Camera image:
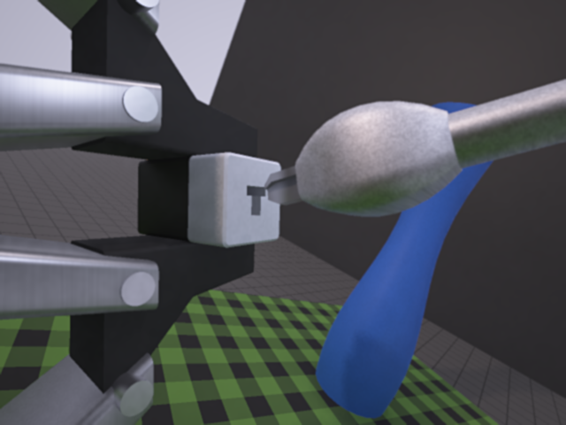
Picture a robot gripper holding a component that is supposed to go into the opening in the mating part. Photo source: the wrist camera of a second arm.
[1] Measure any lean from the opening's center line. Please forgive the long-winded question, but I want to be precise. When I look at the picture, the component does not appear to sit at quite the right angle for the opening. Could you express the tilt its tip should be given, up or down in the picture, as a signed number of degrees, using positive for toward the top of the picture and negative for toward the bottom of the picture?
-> +13.0°

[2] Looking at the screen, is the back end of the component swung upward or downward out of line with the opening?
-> upward

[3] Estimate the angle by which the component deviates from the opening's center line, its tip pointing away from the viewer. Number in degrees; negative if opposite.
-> -0.5
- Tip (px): (269, 193)
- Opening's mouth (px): (256, 201)
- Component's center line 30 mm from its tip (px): (486, 133)
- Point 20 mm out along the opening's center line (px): (373, 204)
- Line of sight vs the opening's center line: 50.2°
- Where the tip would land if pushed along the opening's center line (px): (255, 193)
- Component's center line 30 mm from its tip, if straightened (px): (492, 195)
